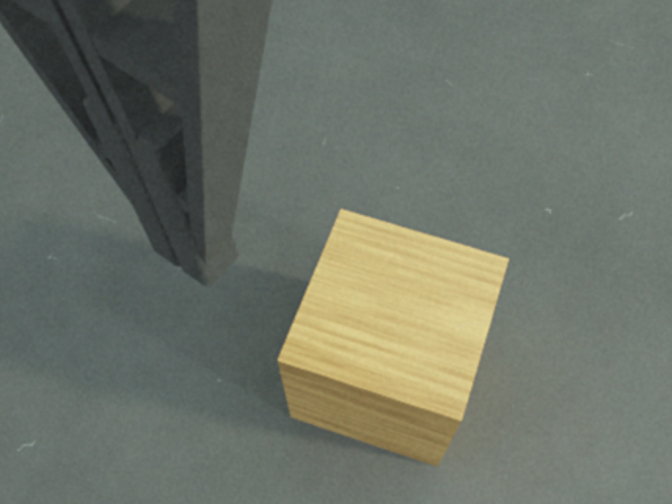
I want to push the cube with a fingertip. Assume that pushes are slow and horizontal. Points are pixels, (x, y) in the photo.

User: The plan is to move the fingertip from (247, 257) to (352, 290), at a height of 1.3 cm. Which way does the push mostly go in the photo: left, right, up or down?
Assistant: right

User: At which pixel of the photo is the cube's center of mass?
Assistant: (391, 344)

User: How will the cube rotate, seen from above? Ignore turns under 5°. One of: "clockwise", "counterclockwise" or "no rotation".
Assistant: clockwise
